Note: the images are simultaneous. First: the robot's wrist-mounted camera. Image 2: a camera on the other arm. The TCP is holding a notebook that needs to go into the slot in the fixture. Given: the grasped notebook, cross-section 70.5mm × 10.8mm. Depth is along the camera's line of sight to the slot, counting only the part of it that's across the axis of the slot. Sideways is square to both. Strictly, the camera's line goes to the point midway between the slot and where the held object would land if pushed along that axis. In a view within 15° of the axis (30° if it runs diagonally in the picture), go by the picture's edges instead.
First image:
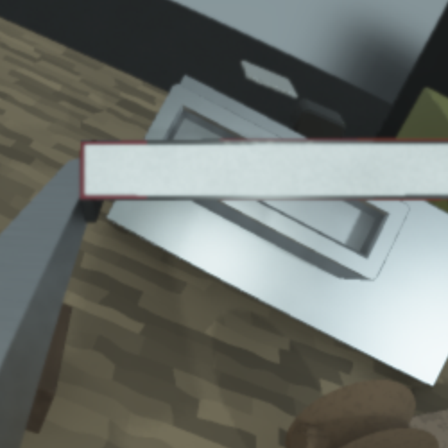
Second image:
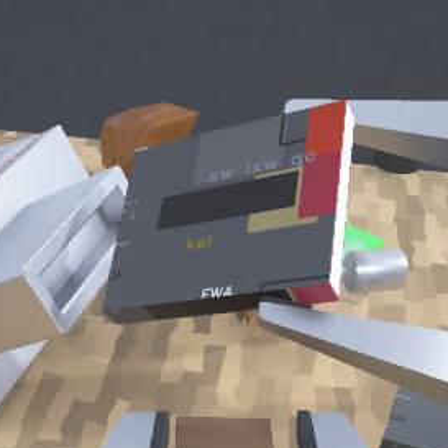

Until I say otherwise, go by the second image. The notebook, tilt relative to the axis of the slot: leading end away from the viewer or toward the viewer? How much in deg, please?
1° toward
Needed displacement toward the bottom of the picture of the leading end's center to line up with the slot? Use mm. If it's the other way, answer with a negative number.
-1.5
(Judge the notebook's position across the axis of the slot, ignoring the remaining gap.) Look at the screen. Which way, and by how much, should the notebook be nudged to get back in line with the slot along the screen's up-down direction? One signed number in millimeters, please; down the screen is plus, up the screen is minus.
-1.5 mm
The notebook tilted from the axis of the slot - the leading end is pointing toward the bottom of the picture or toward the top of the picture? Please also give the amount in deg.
9° up
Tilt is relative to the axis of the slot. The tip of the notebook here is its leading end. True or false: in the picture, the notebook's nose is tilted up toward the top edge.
True
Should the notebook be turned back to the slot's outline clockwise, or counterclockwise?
clockwise
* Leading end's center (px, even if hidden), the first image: (276,179)
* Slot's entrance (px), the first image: (274,181)
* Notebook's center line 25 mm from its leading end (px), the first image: (276,177)
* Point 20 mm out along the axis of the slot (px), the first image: (281,172)
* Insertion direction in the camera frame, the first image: [-0.01, 0.16, 0.99]
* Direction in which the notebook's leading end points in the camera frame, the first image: [0.08, 0.05, 1.00]
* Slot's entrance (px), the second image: (94,242)
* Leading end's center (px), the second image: (126,235)
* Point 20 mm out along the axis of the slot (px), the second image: (135,227)
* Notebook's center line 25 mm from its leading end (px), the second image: (184,224)
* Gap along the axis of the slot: 14.8 mm
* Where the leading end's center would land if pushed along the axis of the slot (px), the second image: (95,246)
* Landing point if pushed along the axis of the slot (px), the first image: (271,185)
